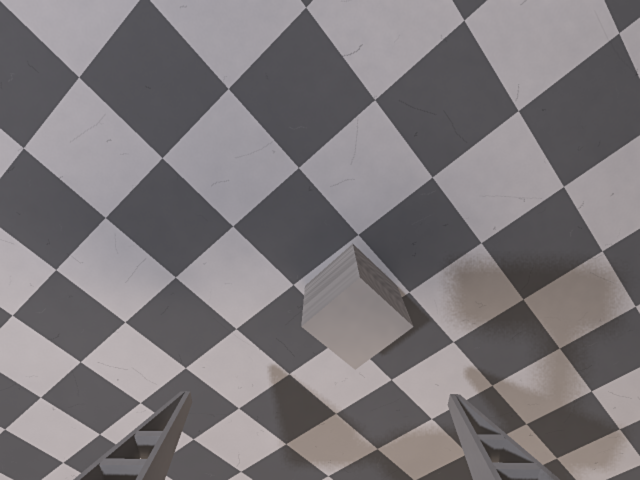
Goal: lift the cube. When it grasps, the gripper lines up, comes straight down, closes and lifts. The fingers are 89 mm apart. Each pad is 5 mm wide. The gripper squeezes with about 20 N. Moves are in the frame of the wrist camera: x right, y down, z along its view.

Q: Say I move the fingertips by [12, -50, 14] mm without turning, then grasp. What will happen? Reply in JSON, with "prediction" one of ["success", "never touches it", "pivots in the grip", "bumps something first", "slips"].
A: {"prediction": "slips"}
